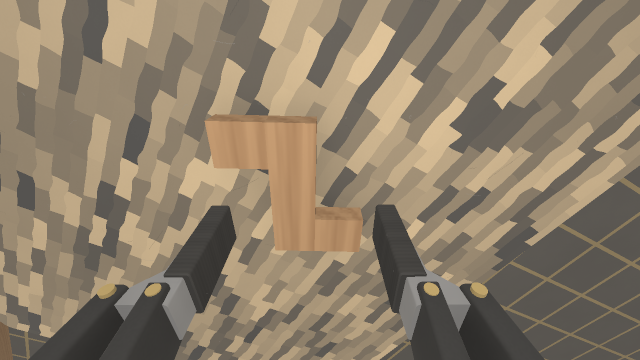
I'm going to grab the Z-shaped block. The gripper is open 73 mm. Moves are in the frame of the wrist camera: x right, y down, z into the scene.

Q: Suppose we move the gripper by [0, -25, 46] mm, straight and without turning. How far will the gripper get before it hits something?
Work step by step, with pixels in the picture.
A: Path of the gripper's tip: [303, 222] to [308, 175]
Height above the table: 35 mm to -17 mm
After 37 mm, a finger hits the table at [379, 173].
Answer: About 37 mm
